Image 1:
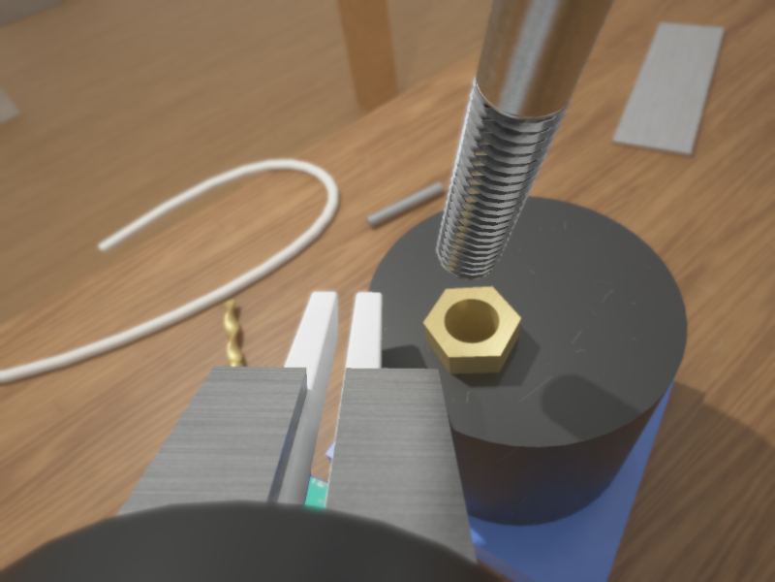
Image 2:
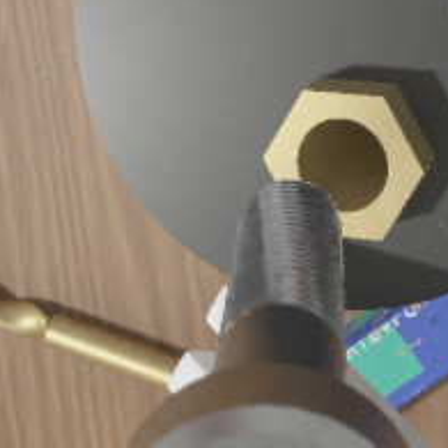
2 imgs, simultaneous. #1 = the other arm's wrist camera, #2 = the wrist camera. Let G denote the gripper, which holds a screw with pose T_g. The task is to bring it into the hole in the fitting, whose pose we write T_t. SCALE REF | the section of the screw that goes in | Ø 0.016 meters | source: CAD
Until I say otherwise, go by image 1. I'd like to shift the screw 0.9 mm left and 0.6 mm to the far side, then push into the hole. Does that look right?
Not yet. That move goes the wrong way. Swing the screw's tail end 10 degrees left and 12 degrees to the far side, pivoting on its tip. Shift the screw 0.9 mm right and 0.6 mm to the far side. Then guide it straight in.

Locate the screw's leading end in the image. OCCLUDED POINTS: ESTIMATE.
[467, 253]

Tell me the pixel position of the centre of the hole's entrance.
[471, 320]

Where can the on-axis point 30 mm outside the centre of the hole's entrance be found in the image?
[470, 250]

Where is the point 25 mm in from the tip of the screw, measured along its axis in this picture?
[487, 192]

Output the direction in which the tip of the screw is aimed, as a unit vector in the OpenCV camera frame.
[-0.03, 0.44, 0.90]

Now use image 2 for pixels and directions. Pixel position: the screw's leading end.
[291, 228]

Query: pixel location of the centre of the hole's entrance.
[342, 165]

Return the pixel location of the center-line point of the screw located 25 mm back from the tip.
[286, 285]

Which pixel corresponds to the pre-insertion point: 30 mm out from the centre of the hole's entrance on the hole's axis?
[290, 222]

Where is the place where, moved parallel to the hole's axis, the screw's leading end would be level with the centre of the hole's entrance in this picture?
[342, 171]

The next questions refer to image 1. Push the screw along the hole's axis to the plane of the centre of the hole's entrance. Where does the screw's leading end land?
[468, 322]
